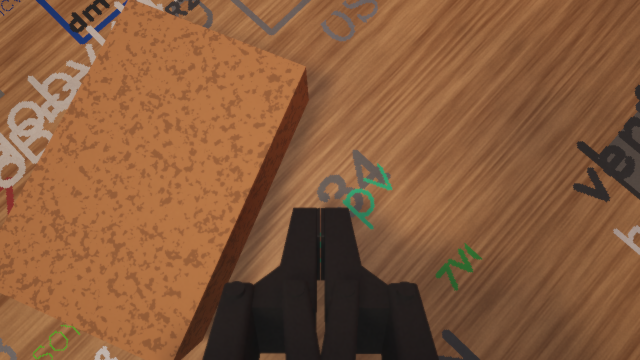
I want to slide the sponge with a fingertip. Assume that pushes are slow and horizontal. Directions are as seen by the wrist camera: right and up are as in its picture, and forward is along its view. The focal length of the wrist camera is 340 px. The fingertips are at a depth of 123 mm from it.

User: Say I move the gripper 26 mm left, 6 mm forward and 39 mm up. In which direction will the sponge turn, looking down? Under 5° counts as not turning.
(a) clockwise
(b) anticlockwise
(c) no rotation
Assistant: b

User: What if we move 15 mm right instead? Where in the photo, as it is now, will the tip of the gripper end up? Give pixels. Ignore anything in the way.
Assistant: [361, 229]

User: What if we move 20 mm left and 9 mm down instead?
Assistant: [265, 256]
